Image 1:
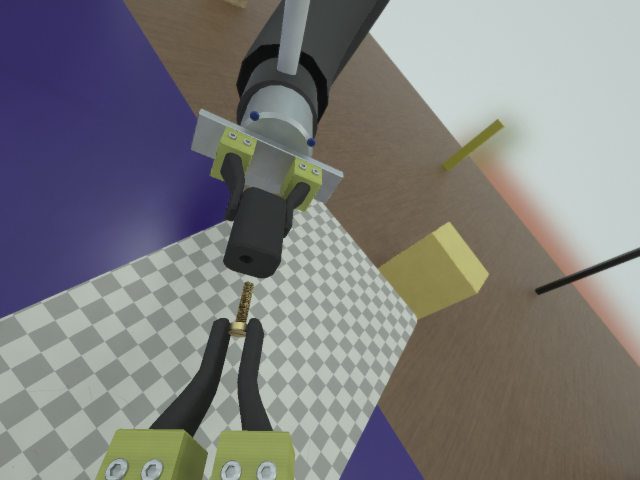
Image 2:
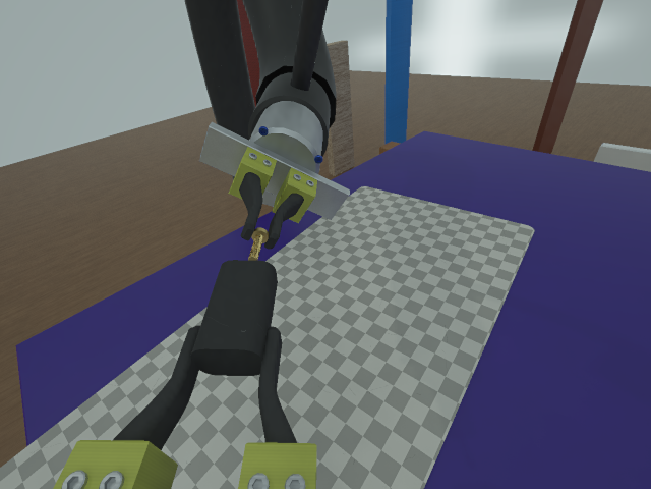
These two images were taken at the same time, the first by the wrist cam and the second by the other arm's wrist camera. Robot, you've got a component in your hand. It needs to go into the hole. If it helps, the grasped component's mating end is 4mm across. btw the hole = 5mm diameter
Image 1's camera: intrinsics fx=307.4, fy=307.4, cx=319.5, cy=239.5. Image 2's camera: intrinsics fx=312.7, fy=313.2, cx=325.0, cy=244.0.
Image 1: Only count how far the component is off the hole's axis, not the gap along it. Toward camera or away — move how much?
2.8 mm toward the camera.

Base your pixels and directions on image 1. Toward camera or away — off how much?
2.8 mm away from the camera.

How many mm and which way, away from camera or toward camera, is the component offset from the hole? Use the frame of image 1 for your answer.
2.8 mm away from the camera.

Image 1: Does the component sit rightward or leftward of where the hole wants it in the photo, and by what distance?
Rightward, 3.0 mm

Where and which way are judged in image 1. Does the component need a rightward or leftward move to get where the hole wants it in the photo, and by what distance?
Leftward, 3.0 mm

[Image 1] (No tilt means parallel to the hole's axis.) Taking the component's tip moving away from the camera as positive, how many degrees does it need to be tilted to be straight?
7.5°

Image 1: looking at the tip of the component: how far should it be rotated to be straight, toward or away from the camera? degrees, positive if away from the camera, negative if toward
+7.5°
